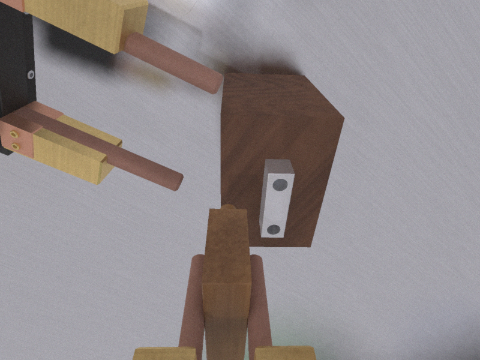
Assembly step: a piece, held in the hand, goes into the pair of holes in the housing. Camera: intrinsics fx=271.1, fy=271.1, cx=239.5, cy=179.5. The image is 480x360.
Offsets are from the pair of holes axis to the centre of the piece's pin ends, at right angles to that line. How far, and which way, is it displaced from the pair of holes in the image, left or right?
27.8 mm left

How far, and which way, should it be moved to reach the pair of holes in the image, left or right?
27.8 mm right
